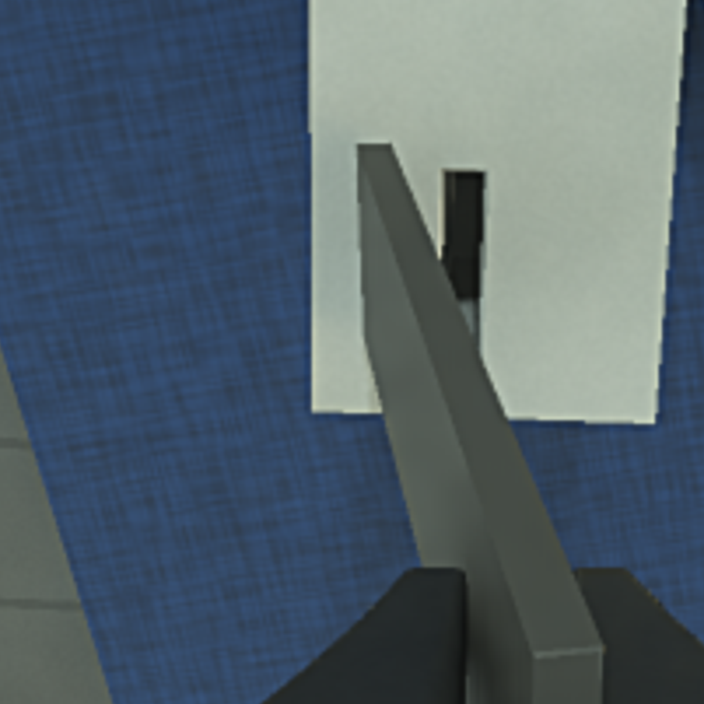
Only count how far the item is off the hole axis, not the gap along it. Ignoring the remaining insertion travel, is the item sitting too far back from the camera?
No.
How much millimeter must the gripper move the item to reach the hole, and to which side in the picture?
9.4 mm to the right
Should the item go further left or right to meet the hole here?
right
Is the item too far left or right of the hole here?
left
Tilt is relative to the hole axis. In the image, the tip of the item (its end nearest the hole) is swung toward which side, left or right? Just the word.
left
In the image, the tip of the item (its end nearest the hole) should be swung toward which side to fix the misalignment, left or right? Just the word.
right
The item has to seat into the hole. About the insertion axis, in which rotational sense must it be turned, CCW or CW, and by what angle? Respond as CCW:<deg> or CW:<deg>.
CW:2
